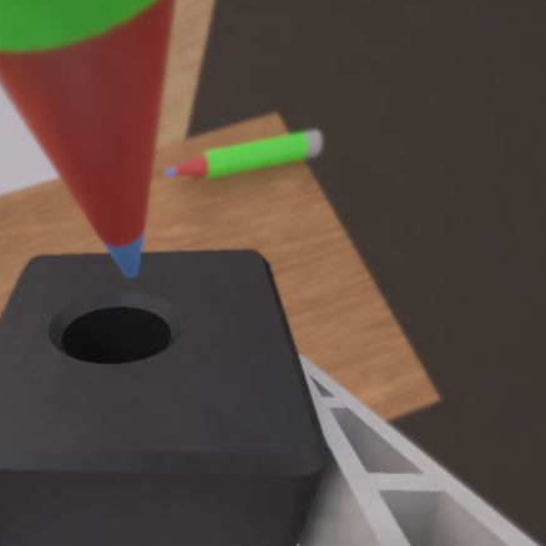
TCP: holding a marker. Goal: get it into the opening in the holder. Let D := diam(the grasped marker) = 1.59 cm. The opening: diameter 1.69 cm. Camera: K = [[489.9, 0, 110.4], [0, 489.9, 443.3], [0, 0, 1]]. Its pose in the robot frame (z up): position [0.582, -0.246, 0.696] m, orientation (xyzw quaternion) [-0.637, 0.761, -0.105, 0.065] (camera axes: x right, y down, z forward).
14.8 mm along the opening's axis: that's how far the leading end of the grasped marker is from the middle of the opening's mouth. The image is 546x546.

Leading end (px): [131, 271]
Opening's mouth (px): [115, 324]
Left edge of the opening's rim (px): [60, 327]
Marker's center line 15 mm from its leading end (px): [106, 160]
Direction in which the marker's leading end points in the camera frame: [0.17, 0.26, 0.95]
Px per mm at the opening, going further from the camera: 3.5
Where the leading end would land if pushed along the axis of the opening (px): [135, 379]
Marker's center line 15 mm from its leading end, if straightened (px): [125, 109]
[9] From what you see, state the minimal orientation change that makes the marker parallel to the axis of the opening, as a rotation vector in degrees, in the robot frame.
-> [10, 28, -6]
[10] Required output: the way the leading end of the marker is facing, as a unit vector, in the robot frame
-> [-0.06, -0.20, -0.98]
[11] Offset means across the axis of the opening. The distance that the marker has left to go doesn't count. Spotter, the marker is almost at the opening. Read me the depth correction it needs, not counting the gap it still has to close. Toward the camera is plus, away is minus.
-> -13.9 mm
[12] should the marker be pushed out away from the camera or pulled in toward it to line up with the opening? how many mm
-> pushed out away from the camera, 13.9 mm
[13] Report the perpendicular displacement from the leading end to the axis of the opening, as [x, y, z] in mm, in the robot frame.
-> [12.0, 0.1, -7.4]
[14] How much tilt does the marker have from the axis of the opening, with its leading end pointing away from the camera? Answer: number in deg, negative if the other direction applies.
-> 29
